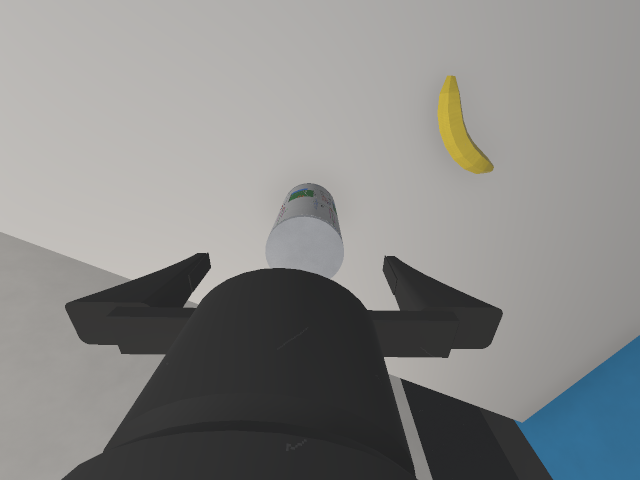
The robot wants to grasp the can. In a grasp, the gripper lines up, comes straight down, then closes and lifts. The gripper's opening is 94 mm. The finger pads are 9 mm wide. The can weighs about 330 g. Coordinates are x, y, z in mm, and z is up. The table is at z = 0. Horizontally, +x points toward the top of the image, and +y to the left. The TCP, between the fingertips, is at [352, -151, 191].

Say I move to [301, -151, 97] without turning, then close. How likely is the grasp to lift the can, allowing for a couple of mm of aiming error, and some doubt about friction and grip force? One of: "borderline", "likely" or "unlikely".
borderline

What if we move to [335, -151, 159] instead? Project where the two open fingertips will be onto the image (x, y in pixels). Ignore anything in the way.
[232, 258] and [370, 261]

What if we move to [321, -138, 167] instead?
[213, 282] and [352, 284]

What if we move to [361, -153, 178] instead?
[219, 234] and [384, 237]

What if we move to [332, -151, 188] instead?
[218, 287] and [378, 289]
